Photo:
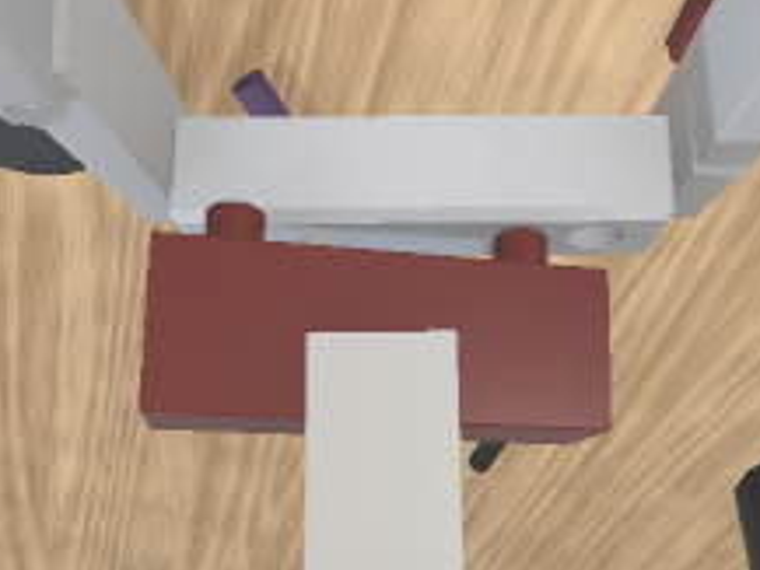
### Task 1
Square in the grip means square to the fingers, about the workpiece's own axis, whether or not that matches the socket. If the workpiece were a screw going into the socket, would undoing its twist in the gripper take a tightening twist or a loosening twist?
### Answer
It would take a loosening twist of 11 degrees.

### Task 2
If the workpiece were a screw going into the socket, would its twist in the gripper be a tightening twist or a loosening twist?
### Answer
It would be a tightening twist of 11 degrees.

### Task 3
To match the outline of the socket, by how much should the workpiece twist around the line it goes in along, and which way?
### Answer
Anticlockwise, 12°.

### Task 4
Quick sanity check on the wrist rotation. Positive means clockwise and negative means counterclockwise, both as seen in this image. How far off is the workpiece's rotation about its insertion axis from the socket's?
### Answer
12°

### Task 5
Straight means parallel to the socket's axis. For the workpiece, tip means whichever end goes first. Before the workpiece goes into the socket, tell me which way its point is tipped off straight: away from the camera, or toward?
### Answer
Toward

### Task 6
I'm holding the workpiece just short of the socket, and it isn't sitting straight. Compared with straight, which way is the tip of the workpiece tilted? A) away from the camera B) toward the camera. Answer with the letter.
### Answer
B

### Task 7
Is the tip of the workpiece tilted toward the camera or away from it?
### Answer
toward

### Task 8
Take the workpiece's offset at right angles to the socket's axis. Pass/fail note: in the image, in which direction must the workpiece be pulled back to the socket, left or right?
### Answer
Right

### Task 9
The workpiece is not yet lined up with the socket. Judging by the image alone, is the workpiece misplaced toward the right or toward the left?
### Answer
Toward the left

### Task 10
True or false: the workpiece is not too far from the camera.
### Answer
True
